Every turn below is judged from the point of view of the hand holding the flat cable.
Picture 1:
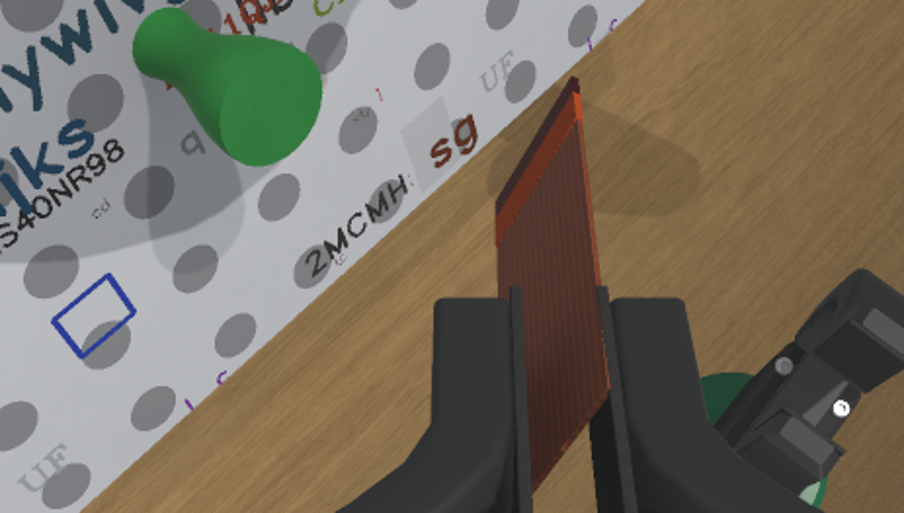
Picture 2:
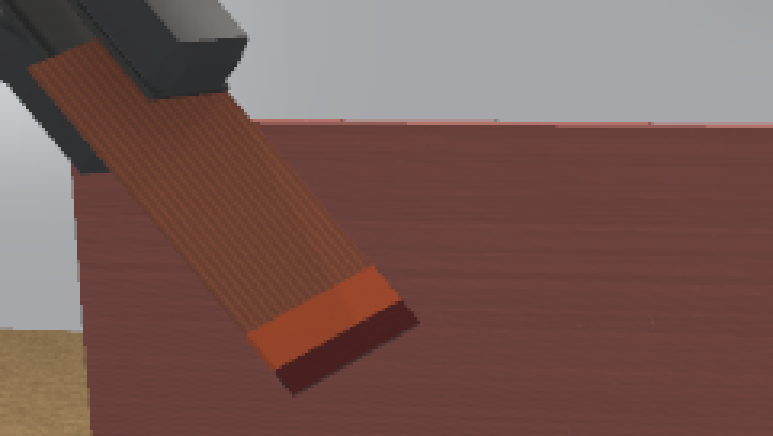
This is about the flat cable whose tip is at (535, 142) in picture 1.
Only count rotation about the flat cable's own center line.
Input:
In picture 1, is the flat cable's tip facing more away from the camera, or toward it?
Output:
Away
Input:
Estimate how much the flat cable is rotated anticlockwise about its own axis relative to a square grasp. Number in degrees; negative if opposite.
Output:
-26
